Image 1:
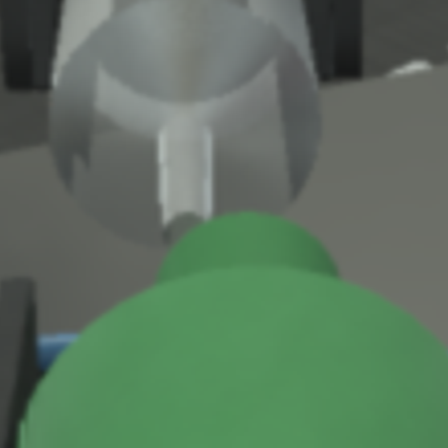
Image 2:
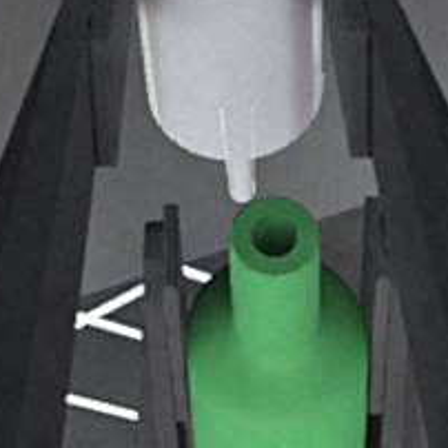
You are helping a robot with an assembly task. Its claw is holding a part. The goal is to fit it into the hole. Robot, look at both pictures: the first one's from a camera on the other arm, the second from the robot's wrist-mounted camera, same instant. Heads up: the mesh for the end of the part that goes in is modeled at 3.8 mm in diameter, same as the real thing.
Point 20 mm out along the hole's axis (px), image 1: (243, 173)
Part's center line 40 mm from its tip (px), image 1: (183, 37)
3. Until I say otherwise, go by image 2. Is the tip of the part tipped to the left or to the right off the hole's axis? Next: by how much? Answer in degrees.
Right, 1°
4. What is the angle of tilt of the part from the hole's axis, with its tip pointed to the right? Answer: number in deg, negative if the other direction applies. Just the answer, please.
1
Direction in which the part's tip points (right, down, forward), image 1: [0.03, 0.28, -0.96]
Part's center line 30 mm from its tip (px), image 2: (231, 23)
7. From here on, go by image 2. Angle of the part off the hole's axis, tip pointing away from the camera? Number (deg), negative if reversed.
0
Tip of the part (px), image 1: (186, 233)
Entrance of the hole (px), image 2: (274, 235)
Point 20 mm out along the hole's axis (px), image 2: (272, 135)
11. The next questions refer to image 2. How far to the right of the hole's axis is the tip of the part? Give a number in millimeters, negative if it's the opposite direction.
-3.8
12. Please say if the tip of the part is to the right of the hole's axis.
No
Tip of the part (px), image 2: (242, 190)
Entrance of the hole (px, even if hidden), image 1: (248, 297)
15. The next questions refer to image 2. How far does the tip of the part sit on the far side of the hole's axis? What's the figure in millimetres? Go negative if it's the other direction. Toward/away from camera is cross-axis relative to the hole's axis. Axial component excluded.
-0.2
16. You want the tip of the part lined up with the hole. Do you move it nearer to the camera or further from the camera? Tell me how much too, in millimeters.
Further, 0.2 mm
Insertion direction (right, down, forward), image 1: [0.01, 0.29, -0.96]
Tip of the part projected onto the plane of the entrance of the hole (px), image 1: (185, 298)
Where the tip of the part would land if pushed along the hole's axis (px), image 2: (244, 237)
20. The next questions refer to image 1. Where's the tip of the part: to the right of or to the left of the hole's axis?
Left
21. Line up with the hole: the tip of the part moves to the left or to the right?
Right
